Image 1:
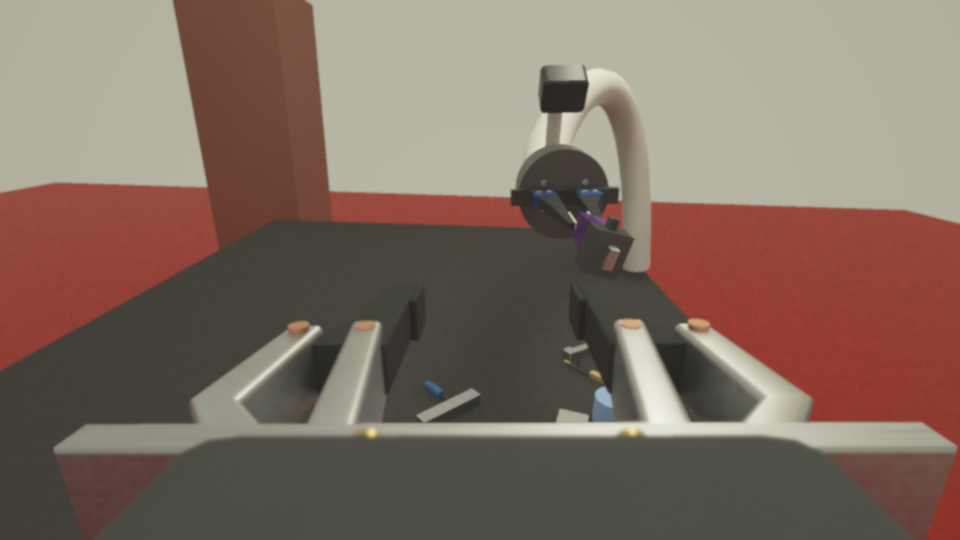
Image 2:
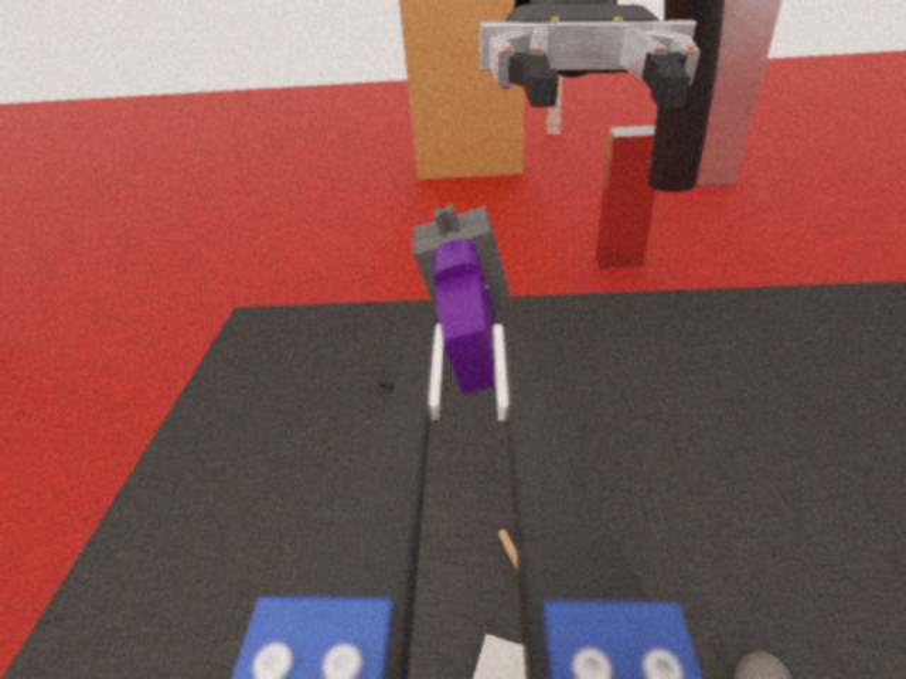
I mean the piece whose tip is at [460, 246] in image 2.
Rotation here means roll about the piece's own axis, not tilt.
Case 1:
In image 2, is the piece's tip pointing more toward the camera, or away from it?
away
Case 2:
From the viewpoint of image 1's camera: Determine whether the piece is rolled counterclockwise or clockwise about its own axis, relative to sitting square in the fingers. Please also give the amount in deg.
17 degrees clockwise
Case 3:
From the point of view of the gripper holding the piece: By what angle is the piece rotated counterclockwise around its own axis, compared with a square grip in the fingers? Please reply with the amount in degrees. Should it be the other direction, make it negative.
17
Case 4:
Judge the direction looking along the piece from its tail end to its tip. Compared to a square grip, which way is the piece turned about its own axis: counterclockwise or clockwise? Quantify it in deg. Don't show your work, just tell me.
17 degrees counterclockwise
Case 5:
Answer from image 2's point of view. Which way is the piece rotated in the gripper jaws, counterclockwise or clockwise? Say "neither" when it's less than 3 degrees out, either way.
counterclockwise
